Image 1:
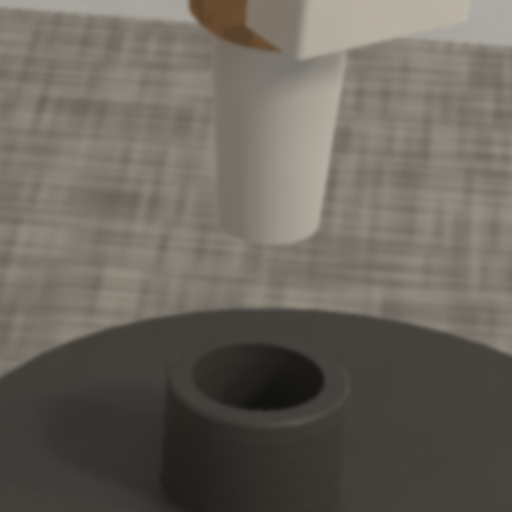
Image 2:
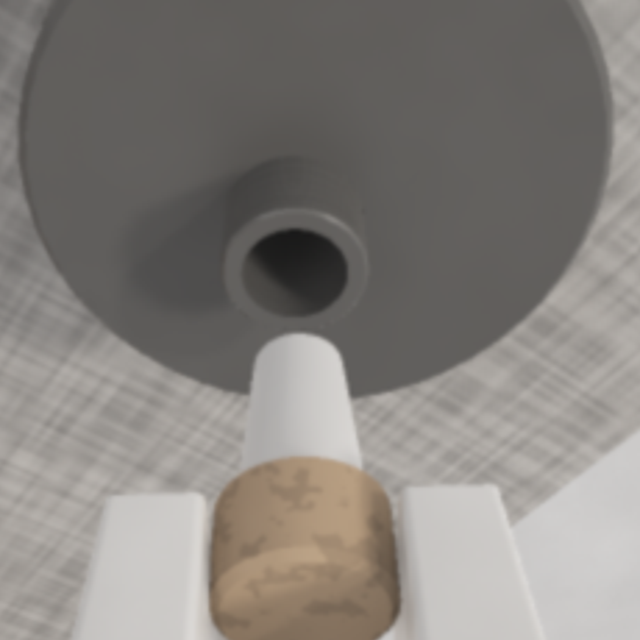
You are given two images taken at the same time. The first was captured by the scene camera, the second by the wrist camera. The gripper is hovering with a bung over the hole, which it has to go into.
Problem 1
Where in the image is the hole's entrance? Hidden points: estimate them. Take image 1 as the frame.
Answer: (257, 376)
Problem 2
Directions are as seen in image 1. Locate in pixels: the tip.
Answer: (267, 220)
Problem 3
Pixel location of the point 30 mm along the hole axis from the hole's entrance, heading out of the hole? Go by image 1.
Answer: (273, 133)
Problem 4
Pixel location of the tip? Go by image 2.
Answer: (298, 368)
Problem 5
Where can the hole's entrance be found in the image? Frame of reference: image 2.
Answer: (294, 274)
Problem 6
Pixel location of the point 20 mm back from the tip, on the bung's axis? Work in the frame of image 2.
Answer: (301, 485)
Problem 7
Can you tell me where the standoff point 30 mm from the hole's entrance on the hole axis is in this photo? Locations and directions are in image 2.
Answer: (298, 424)
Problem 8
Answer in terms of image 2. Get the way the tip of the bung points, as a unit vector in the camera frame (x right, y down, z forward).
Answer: [-0.02, -0.72, 0.69]
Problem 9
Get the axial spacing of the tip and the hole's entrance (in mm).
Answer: 19.7 mm
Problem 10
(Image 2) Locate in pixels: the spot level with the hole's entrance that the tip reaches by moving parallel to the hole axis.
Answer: (295, 275)
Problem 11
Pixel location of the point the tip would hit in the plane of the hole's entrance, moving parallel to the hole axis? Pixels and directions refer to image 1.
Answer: (257, 377)
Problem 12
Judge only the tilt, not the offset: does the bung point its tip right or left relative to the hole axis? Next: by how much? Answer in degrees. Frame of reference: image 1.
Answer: 0°
